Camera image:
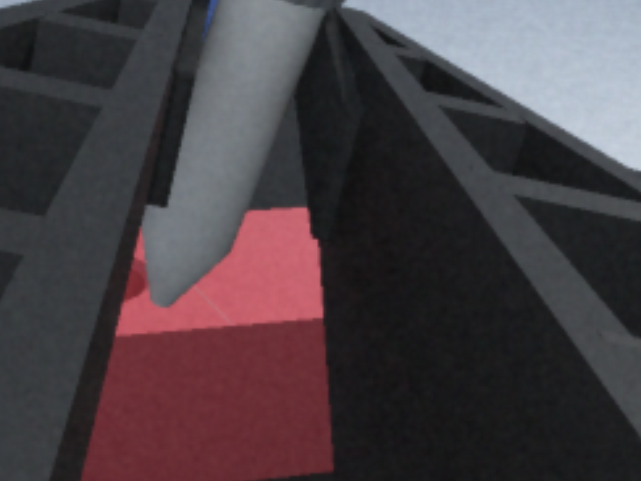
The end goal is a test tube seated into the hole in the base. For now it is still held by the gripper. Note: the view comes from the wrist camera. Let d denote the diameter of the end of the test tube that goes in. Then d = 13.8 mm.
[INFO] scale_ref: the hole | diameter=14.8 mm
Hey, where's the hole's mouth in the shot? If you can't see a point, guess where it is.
[99, 277]

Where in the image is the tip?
[161, 300]

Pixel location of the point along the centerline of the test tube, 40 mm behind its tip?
[249, 64]

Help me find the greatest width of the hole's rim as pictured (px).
91 px

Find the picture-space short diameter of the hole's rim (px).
45 px

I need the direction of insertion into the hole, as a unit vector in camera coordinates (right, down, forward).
[-0.03, 0.96, 0.27]

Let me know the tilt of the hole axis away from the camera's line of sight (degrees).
60.7°

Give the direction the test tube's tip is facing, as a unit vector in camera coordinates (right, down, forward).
[-0.33, 0.88, 0.34]

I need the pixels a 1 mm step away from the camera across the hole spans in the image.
3.1

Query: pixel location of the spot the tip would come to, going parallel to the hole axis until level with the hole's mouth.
[160, 334]

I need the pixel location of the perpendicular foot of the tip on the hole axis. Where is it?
[99, 245]

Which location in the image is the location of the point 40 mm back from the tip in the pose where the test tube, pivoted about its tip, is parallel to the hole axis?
[162, 38]

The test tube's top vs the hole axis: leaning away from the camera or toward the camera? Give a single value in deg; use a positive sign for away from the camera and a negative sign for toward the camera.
-8.0

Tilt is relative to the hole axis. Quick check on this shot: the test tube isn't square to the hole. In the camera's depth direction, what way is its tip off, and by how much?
Away from the camera, 8.0°

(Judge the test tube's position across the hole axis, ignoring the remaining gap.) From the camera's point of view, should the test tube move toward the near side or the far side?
Toward the far side.

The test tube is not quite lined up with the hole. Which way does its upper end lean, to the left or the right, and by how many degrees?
To the right, 16.7°

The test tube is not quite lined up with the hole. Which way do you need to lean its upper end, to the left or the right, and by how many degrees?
To the left, 16.7°

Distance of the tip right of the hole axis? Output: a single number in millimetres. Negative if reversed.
9.4

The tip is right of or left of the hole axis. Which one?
right
